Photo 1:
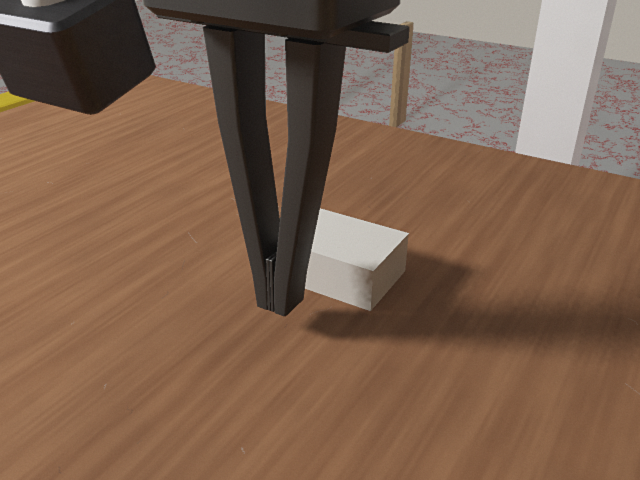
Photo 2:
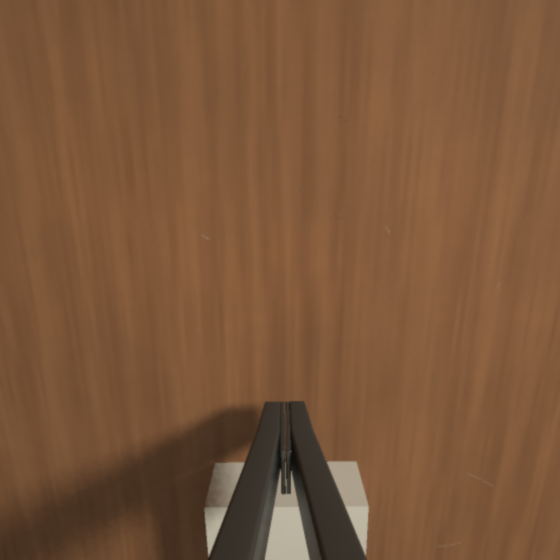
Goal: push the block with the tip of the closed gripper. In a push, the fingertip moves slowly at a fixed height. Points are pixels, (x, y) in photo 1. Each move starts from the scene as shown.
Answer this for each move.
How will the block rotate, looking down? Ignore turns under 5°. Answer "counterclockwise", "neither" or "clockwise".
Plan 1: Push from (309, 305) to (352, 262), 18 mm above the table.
counterclockwise
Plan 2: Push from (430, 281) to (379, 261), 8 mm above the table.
counterclockwise
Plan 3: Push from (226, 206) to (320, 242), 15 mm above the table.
neither
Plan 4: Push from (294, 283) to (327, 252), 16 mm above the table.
neither
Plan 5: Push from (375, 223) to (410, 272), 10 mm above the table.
clockwise
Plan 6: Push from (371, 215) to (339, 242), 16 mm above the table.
neither
